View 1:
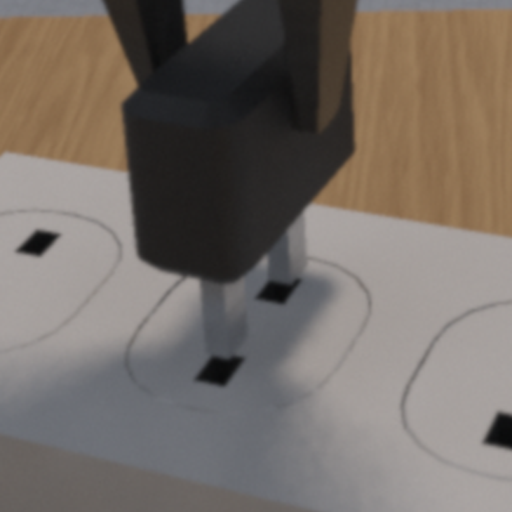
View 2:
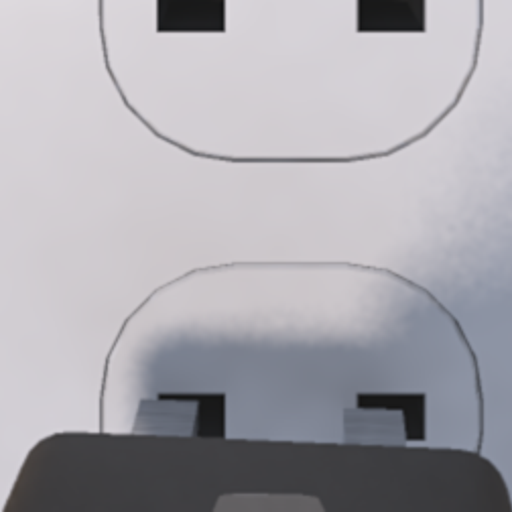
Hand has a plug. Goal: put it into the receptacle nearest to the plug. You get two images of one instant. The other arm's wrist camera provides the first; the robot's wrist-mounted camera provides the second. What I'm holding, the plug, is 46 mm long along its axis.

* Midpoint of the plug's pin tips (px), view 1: (258, 310)
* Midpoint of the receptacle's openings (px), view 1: (250, 327)
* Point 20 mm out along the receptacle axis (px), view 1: (239, 218)
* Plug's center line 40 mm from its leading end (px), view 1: (242, 77)
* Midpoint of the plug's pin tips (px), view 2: (270, 420)
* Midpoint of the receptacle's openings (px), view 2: (291, 416)
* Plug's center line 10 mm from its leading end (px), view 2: (266, 476)
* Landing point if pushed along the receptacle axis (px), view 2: (270, 411)
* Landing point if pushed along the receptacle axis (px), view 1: (259, 320)
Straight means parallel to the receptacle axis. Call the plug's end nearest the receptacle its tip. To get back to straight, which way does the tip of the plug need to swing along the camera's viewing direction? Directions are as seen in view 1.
Away from the camera
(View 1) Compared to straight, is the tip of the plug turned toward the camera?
Yes
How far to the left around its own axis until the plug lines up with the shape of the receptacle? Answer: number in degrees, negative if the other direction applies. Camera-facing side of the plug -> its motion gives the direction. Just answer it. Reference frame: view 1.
-1
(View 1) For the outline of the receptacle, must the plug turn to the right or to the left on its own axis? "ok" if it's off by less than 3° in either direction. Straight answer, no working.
ok
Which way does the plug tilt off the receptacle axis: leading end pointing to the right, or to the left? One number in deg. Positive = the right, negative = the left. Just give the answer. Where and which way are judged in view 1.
-1
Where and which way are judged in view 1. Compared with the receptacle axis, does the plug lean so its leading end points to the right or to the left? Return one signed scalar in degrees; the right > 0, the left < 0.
-1
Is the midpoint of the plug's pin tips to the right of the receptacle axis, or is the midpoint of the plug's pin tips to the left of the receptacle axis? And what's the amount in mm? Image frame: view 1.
Right, 2 mm
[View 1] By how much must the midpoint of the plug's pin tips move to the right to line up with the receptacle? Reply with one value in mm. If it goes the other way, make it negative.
-2
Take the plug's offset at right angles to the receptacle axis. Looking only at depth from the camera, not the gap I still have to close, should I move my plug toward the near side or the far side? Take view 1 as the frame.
Toward the near side.
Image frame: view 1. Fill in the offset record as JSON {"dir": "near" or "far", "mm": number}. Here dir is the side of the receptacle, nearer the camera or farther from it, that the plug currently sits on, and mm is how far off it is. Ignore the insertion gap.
{"dir": "far", "mm": 2}
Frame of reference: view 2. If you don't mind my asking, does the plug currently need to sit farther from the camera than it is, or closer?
farther
